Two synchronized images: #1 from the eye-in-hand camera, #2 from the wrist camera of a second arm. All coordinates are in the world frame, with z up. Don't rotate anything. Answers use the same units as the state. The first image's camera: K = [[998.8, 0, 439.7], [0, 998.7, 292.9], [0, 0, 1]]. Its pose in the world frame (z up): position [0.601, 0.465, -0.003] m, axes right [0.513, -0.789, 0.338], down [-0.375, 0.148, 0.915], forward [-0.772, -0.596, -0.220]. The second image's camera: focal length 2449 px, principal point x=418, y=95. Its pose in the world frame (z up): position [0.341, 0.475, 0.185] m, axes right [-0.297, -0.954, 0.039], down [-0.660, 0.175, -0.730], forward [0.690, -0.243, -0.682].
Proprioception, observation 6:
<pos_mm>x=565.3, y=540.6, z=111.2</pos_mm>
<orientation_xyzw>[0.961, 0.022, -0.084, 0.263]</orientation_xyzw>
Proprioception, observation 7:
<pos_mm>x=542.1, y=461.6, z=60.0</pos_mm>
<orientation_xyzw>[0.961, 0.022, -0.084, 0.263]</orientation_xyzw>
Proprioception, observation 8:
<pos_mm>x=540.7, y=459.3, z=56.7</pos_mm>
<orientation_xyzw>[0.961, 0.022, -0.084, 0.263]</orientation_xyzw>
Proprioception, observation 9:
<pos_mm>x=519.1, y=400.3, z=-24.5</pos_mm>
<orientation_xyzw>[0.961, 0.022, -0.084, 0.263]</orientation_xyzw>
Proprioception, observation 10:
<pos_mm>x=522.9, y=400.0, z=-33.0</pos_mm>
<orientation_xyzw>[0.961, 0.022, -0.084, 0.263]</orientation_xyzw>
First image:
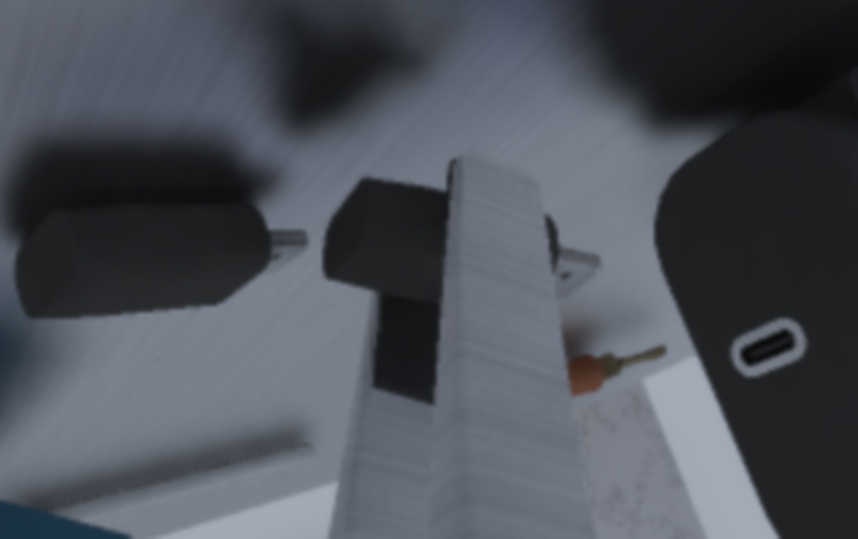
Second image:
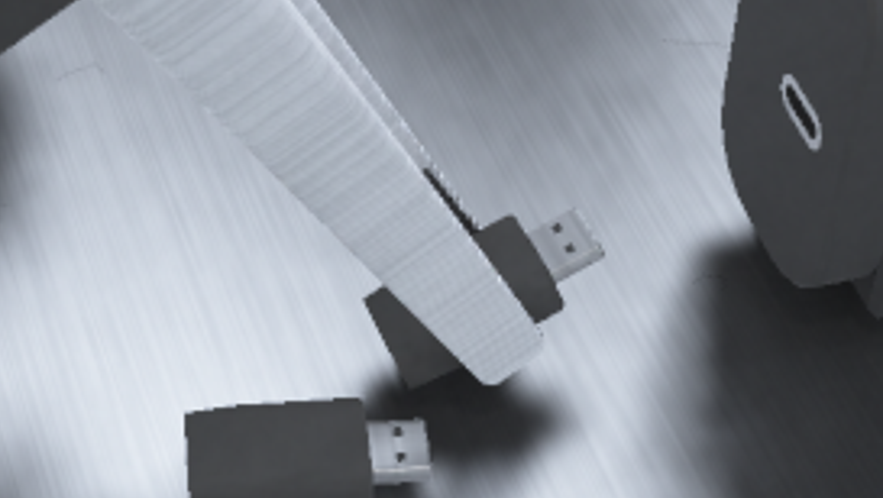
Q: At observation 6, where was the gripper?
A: x=565.3, y=540.6, z=111.2
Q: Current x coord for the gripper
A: 522.9
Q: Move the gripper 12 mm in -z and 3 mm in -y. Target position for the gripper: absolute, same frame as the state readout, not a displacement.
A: x=522.9, y=397.0, z=-45.0
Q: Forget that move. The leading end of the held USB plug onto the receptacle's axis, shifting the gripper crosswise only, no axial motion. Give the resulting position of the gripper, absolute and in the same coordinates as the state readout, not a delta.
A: x=523.0, y=400.0, z=-19.7
